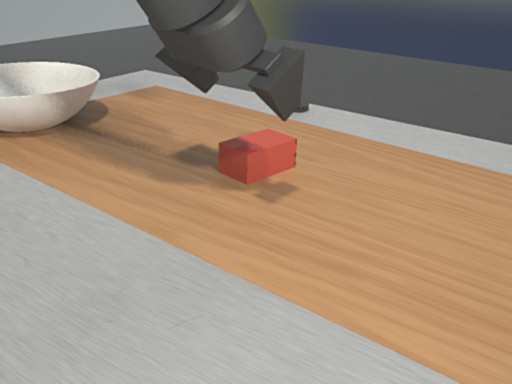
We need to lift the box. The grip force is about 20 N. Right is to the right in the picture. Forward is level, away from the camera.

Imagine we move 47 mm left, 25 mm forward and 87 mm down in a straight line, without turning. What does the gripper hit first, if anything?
The table
